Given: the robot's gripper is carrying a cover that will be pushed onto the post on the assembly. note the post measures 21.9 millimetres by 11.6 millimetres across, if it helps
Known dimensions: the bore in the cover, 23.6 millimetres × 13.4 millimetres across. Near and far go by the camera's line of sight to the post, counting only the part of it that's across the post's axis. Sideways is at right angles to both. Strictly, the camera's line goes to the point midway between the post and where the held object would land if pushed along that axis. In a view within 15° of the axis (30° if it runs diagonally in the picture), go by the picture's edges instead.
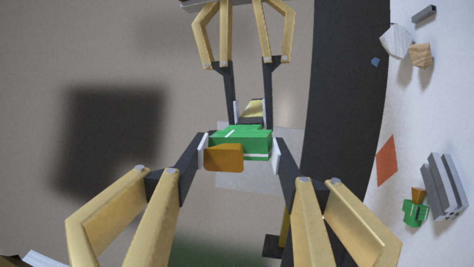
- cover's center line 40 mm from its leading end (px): [227, 155]
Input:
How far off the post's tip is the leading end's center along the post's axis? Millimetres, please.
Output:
Hard to tell from this far: about 0 to 16 mm. A closer look would settle it.
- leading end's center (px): [245, 134]
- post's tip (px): [248, 130]
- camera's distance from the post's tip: 19.4 cm
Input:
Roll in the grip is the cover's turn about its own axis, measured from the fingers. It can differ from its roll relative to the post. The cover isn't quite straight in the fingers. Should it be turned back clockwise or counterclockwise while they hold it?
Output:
It should be turned back clockwise, 10 degrees.
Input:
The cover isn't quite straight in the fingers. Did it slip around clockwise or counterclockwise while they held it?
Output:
It slipped around counterclockwise, 10 degrees.
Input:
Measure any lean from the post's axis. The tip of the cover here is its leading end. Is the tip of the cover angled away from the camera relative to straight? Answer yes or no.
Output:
no
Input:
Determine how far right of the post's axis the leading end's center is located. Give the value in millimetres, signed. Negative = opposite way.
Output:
0
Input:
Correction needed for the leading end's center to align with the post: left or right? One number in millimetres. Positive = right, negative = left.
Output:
0
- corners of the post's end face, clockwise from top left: [234, 124], [260, 122], [261, 136], [235, 137]
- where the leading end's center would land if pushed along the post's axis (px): [248, 130]
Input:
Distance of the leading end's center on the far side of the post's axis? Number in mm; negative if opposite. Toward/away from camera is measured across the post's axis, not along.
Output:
0
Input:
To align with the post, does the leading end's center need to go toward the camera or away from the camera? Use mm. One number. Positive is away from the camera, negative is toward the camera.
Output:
0
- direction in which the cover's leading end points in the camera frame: [0.32, -0.31, 0.89]
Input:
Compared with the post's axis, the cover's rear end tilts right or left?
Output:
left
